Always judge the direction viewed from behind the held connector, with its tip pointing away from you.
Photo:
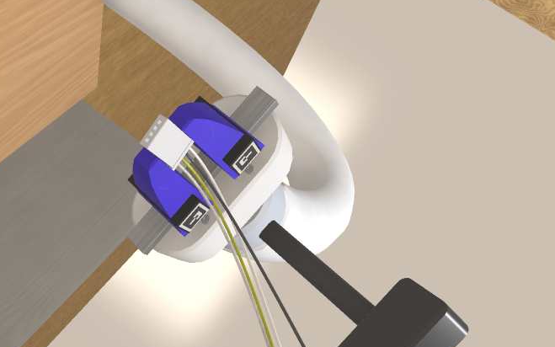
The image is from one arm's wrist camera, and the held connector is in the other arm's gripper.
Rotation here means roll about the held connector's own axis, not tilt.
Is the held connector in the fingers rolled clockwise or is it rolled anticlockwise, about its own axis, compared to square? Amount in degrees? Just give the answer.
Clockwise, 7°
